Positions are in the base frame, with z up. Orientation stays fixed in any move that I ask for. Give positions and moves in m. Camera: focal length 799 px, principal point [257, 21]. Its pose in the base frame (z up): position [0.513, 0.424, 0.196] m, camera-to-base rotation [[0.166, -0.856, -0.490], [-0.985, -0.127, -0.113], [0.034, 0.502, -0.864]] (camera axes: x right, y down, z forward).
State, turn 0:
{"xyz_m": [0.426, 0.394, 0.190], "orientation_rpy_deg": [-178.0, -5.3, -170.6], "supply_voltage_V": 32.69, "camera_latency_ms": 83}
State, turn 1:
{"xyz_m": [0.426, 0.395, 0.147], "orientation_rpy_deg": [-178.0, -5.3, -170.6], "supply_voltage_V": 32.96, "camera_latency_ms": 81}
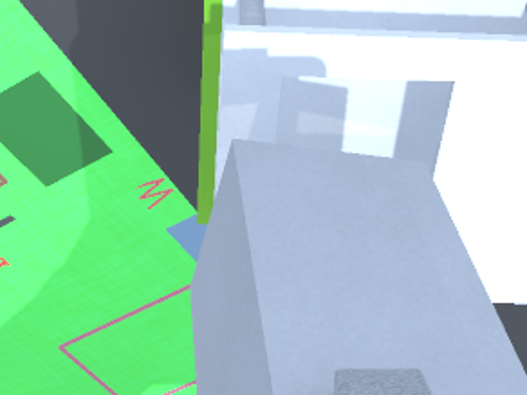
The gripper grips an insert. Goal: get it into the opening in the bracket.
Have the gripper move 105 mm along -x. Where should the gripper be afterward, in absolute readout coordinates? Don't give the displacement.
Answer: [0.321, 0.395, 0.147]
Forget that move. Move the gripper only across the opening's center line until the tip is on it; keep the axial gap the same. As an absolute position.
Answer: [0.424, 0.382, 0.147]
